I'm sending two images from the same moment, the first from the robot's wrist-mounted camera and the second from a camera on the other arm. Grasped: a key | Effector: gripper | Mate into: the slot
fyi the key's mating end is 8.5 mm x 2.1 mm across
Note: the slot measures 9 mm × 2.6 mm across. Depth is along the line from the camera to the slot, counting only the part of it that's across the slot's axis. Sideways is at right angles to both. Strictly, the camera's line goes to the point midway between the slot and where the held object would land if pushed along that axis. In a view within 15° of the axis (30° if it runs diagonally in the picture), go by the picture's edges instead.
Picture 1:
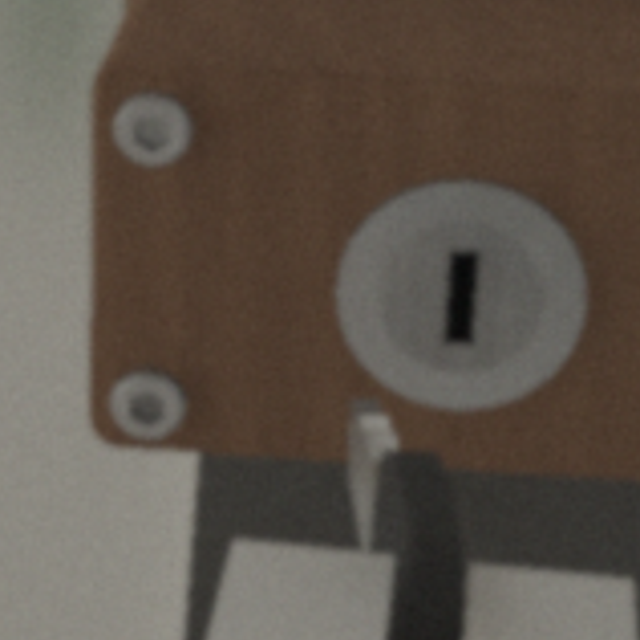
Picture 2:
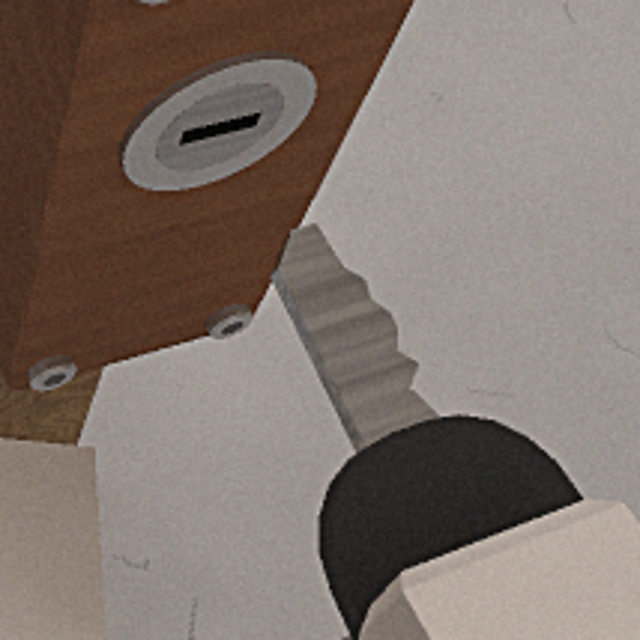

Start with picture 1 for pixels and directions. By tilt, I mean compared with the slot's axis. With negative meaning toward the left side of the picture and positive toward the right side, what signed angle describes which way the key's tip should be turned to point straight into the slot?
+8.5°
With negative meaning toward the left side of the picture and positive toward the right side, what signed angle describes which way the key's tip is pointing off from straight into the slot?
-8.5°
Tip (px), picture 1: x=363, y=413
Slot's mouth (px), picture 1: x=461, y=297
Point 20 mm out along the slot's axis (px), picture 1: x=460, y=413
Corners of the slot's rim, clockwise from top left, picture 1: x=449, y=249, x=479, y=251, x=473, y=345, x=443, y=343
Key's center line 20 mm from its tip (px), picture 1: x=392, y=549
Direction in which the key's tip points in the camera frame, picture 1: [-0.12, -0.30, 0.95]
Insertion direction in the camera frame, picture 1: [0.03, -0.32, 0.95]
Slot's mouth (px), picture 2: x=220, y=128
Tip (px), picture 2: x=300, y=230
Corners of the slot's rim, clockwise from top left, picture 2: x=183, y=130, x=261, y=111, x=255, y=126, x=178, y=145
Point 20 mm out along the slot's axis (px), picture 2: x=310, y=291
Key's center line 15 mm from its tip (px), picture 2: x=377, y=383
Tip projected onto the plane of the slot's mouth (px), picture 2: x=218, y=87
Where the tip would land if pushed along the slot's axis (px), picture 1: x=372, y=313
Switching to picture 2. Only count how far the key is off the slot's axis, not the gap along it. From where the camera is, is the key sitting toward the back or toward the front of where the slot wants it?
front
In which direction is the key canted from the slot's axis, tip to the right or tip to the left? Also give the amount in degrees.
2.6° right
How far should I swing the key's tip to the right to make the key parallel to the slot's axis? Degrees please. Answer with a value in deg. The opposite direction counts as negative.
-2.6
